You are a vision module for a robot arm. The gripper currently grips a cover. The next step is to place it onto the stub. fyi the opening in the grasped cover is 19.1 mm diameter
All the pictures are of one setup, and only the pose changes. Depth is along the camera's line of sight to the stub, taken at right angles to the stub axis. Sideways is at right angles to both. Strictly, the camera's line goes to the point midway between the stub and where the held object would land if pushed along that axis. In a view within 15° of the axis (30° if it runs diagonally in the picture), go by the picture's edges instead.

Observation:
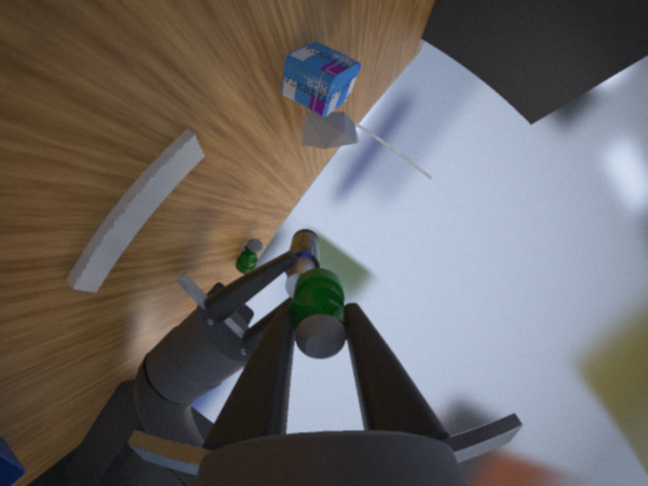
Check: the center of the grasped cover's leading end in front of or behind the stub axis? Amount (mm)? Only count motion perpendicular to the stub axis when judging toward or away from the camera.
in front, 1.3 mm

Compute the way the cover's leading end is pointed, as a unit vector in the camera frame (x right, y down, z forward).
[-0.04, -0.29, 0.96]

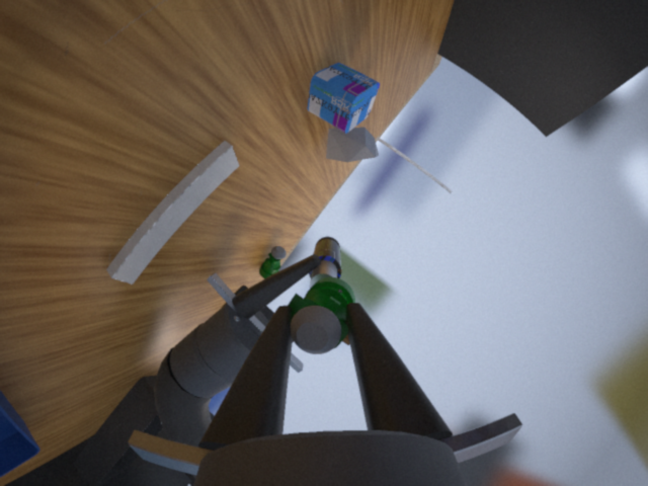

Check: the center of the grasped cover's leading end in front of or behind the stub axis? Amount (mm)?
in front, 0.5 mm

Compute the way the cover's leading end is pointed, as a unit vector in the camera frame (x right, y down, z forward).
[0.18, -0.08, 0.98]

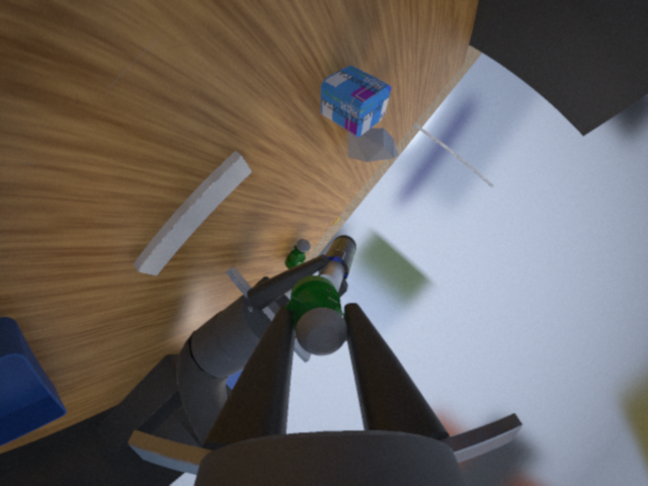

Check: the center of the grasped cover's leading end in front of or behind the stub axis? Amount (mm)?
in front, 6.6 mm

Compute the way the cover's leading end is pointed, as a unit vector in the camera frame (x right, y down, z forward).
[-0.11, -0.12, 0.99]

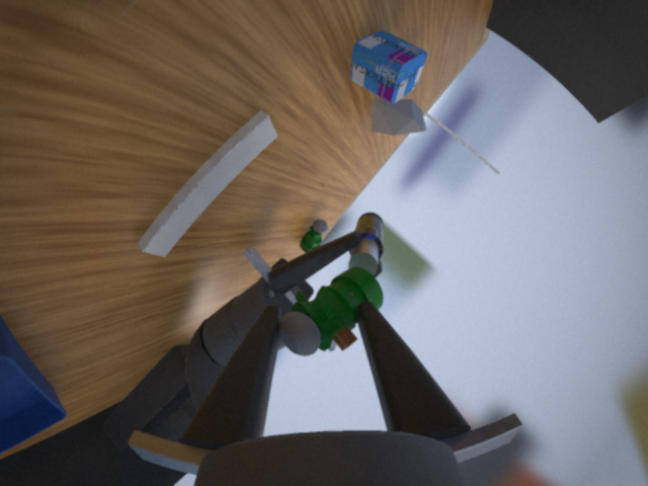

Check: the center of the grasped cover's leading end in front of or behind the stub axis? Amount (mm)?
behind, 2.9 mm

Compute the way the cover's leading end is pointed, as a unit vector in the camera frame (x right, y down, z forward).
[0.72, -0.35, 0.61]

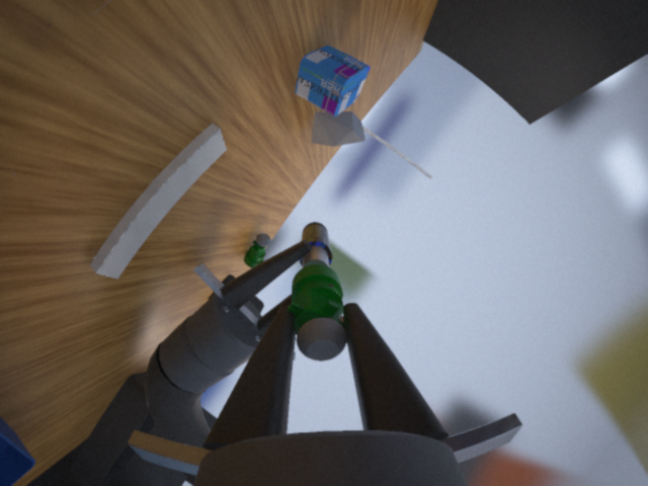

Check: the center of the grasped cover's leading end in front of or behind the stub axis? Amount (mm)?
in front, 0.2 mm

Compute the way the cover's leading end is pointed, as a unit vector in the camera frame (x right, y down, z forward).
[-0.08, -0.39, 0.92]

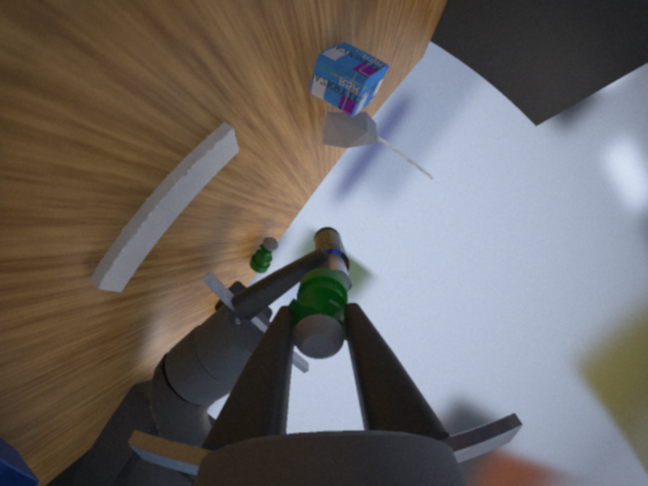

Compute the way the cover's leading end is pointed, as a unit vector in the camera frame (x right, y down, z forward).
[0.04, -0.29, 0.96]

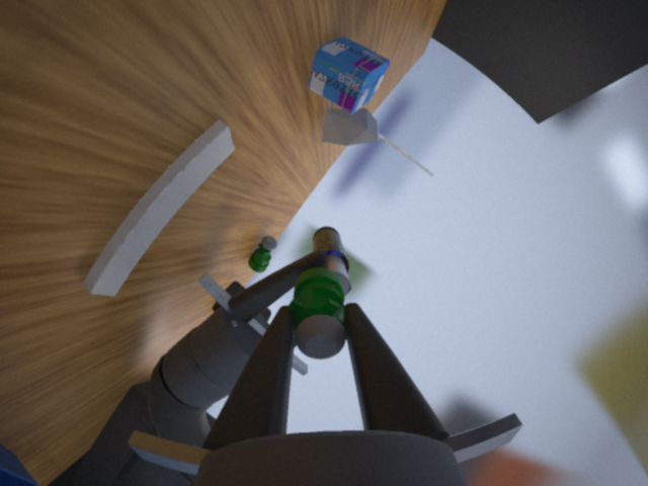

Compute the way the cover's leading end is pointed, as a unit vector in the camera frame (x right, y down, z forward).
[-0.04, -0.30, 0.95]

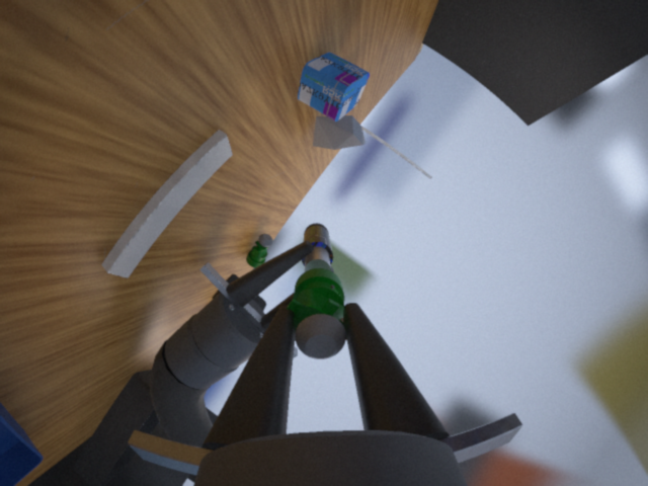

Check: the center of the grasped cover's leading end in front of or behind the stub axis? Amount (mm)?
0.0 mm

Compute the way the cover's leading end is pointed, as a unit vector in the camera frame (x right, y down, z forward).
[-0.04, -0.29, 0.96]
